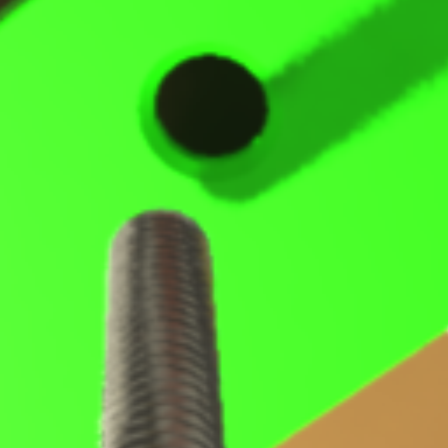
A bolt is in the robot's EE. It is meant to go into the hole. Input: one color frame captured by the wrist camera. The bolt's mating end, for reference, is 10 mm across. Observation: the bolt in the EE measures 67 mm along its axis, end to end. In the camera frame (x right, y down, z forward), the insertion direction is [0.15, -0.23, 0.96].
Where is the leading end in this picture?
x=160, y=252
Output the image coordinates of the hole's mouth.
x=209, y=112
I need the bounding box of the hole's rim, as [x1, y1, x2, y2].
[151, 56, 268, 168]
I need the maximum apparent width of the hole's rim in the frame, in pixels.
117 px
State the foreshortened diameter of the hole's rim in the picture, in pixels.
110 px
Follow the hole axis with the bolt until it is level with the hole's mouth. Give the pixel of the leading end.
x=171, y=214
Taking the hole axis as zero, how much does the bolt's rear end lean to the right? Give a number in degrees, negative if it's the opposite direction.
7
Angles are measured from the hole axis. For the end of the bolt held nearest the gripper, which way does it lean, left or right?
right
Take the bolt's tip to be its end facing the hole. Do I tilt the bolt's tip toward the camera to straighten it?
No.
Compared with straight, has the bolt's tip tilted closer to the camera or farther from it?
Closer to the camera.
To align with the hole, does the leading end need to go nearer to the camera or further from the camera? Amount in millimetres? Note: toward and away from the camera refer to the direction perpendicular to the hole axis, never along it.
Nearer, 11.3 mm
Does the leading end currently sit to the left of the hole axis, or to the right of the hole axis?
Left
